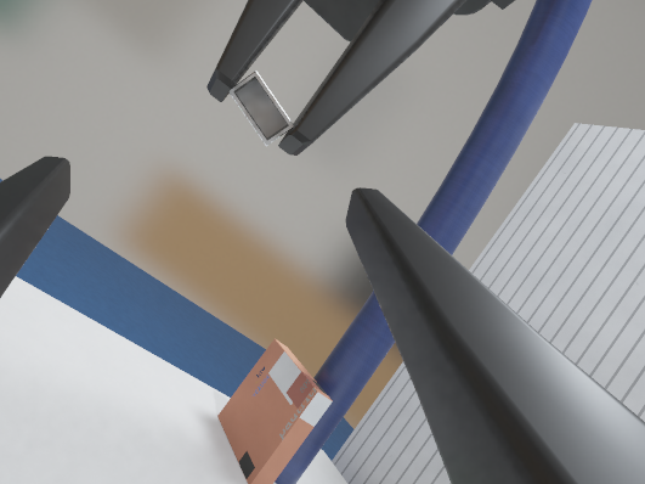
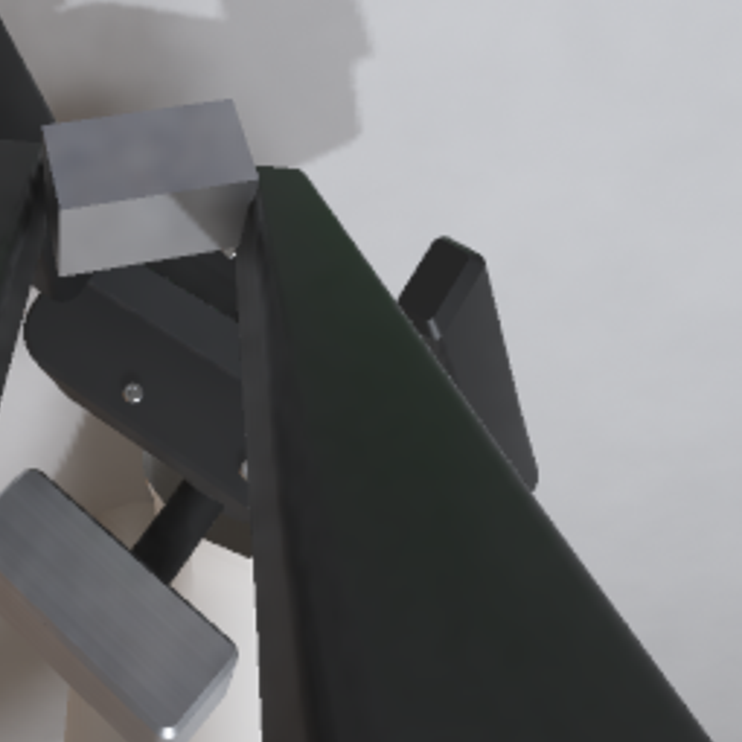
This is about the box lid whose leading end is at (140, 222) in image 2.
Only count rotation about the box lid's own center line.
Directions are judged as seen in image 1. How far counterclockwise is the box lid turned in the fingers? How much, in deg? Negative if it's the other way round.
-18
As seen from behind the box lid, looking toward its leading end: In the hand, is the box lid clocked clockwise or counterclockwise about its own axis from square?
counterclockwise
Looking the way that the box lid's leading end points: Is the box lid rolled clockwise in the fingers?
no
